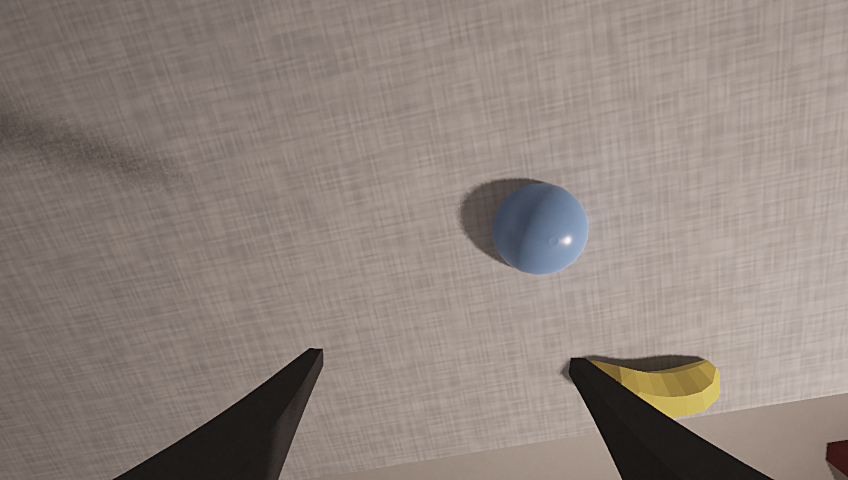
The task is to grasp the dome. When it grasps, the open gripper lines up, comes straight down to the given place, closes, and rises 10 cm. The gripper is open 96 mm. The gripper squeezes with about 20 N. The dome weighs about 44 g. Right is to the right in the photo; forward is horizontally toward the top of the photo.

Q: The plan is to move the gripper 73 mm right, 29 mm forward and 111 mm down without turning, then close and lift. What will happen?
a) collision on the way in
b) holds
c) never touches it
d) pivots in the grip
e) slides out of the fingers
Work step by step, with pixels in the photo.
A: Open fingertips: [477, 222] and [622, 227]
Their height above the table: 20 mm
Way in: clear.
The fingers overlap it by 13 mm from their tips.
They meet a corner or a slope.
That's too steep for friction to hold.
Answer: e
